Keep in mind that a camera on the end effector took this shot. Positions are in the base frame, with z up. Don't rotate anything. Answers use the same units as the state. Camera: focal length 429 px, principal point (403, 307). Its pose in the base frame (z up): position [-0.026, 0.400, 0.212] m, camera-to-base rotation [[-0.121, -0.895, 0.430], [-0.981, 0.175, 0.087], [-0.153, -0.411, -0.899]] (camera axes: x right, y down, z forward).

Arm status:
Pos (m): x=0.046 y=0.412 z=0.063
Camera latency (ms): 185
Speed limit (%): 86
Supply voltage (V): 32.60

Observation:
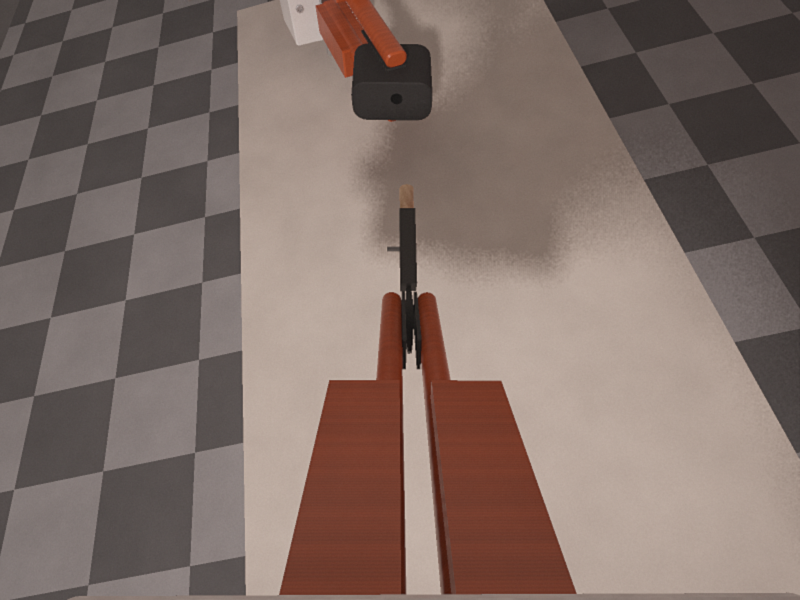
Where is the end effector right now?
x=0.046 y=0.412 z=0.063
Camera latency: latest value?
185 ms
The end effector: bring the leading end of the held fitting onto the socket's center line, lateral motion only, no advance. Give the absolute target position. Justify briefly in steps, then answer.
Now at x=0.046 y=0.412 z=0.063
Move by x=0.000 y=0.006 z=-0.008
x: 0.046 + 0.000 = 0.046
y: 0.412 + 0.006 = 0.418
z: 0.063 - 0.008 = 0.055
Answer: x=0.046 y=0.418 z=0.055
